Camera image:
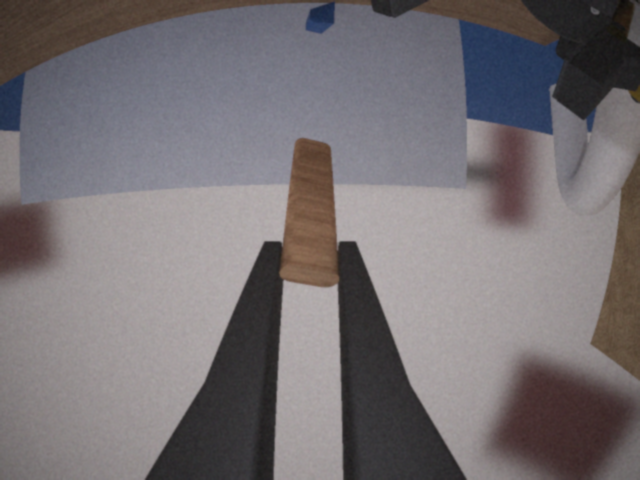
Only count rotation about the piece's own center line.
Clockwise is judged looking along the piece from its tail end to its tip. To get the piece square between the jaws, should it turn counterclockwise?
yes
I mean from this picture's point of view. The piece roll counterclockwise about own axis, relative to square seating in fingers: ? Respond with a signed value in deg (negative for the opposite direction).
-16
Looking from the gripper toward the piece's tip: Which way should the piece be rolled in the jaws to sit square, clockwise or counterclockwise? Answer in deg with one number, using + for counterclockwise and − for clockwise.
16
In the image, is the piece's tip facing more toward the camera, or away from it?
away
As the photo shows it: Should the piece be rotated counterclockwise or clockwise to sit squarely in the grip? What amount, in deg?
16° counterclockwise
